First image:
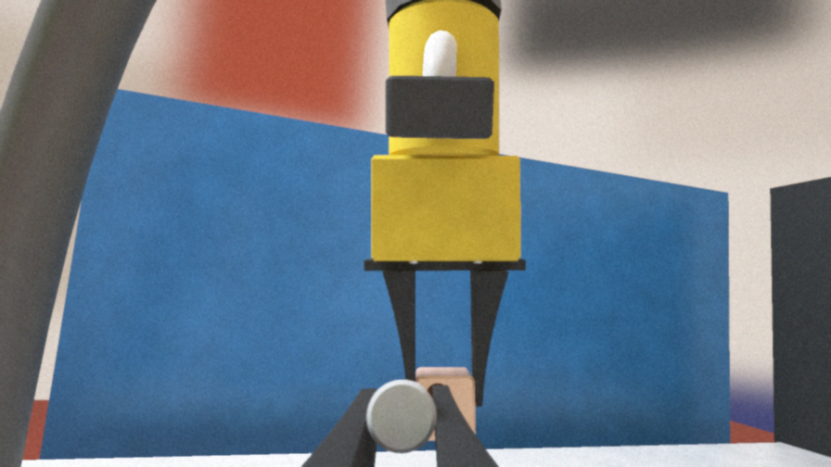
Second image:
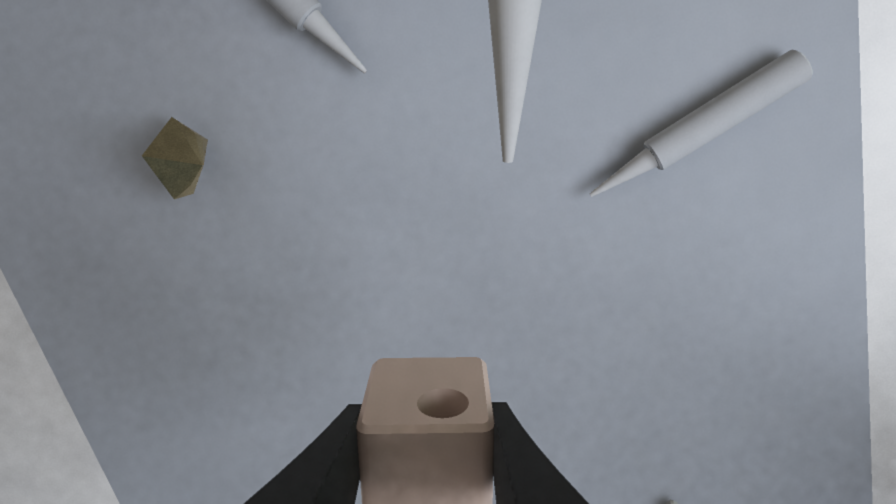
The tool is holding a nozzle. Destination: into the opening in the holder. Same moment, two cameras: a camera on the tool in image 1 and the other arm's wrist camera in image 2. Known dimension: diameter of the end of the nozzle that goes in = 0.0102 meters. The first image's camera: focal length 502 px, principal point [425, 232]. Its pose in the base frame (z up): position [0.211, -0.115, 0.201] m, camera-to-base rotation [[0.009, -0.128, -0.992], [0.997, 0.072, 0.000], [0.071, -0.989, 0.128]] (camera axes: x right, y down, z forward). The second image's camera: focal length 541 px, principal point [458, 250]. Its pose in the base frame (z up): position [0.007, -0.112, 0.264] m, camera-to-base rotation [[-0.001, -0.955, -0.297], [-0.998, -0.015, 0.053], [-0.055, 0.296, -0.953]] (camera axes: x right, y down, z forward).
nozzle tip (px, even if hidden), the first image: [410, 400]
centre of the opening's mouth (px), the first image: [437, 395]
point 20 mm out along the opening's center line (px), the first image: [439, 402]
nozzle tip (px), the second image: [507, 161]
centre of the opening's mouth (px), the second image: [442, 402]
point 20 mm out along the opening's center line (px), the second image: [442, 328]
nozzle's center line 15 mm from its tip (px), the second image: [511, 82]
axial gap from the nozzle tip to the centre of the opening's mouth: 60.3 mm
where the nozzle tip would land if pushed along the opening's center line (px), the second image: [501, 422]
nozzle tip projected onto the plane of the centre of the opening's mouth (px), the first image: [412, 379]

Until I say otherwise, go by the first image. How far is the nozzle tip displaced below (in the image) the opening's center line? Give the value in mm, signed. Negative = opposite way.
-8.3

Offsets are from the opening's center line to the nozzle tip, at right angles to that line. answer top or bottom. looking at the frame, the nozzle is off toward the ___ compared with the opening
top

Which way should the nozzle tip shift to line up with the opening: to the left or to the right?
right

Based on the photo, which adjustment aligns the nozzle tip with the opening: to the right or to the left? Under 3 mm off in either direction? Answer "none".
right

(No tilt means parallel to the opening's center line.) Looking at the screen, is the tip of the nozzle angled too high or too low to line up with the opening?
Too low
